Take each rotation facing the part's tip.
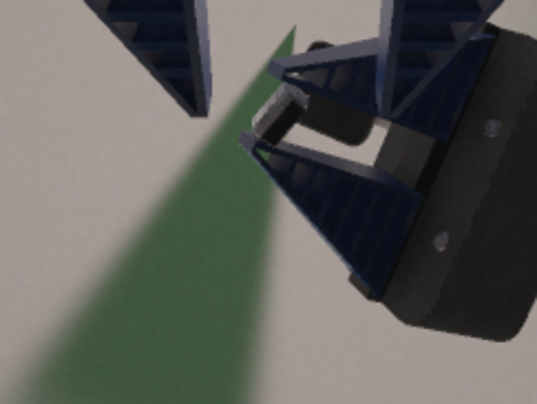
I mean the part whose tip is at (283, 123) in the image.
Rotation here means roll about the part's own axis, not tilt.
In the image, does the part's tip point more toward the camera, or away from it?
Toward

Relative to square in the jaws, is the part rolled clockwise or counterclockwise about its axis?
Clockwise
